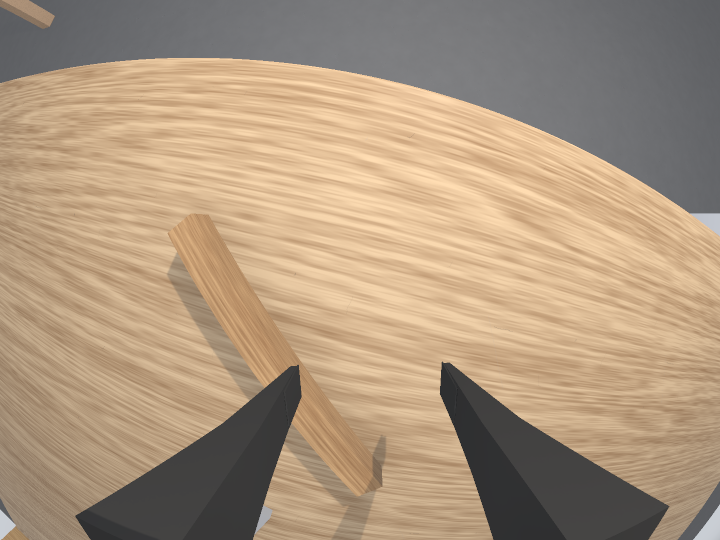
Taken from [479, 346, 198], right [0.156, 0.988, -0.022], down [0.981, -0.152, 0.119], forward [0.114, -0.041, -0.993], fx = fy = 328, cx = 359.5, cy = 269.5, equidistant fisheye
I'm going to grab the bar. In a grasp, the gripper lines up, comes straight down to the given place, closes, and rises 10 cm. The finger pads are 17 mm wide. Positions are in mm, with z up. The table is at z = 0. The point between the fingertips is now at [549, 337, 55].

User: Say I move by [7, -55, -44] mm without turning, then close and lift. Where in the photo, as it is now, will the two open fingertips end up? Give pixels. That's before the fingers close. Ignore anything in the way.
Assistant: [236, 367] and [338, 370]

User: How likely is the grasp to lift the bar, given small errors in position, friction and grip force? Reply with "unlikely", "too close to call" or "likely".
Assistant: likely

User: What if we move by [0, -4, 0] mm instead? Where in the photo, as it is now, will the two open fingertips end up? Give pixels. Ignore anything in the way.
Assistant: [291, 381] and [432, 379]
